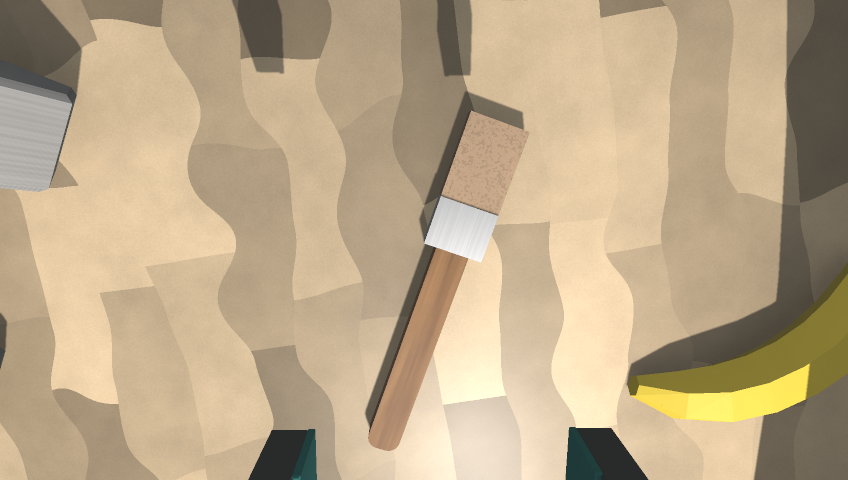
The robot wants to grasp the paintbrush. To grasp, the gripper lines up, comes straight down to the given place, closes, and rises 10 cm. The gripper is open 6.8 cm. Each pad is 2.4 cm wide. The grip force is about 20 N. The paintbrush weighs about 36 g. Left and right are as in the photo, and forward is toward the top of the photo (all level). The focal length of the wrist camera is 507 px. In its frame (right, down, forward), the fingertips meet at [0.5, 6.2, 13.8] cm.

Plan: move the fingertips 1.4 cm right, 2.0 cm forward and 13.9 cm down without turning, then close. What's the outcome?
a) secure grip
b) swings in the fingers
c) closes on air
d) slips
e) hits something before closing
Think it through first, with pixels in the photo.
Open fingertips: [388, 270] and [514, 271]
Their height above the table: 0.7 cm
Way in: clear.
The fingers overlap it by 0.6 cm from their tips.
Width at the pads: 3.3 cm
Once gripped, the pads press on it about 5° from head-on.
Weight: about 36 g
Center of mass: [444, 269], 0.3 cm horizontally from the middle of where it's gripped
The pads can hold that.
Answer: a

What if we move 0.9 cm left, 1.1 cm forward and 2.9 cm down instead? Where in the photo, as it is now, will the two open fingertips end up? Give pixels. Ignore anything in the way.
[302, 382] and [512, 381]

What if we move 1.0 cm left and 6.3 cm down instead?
[318, 368] and [491, 368]
